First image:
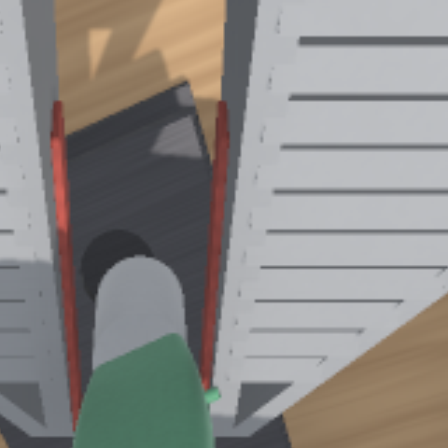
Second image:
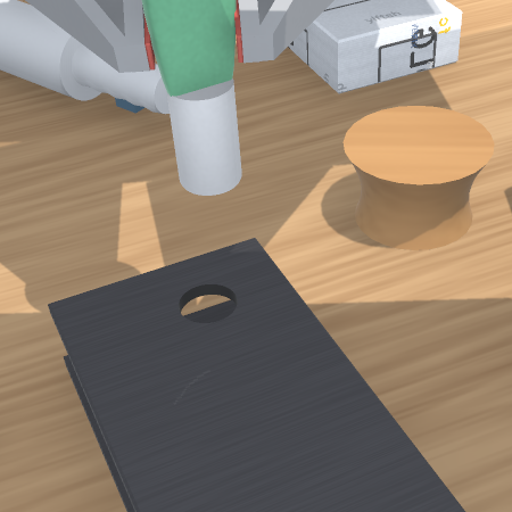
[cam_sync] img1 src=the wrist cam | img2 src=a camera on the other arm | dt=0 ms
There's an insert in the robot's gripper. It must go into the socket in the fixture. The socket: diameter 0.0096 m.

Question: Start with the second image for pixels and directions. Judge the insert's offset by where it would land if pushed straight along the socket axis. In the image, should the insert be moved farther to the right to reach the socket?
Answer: No

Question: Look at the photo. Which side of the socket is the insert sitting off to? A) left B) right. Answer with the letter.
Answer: B

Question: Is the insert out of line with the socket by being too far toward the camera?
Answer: No

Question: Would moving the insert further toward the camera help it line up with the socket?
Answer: Yes
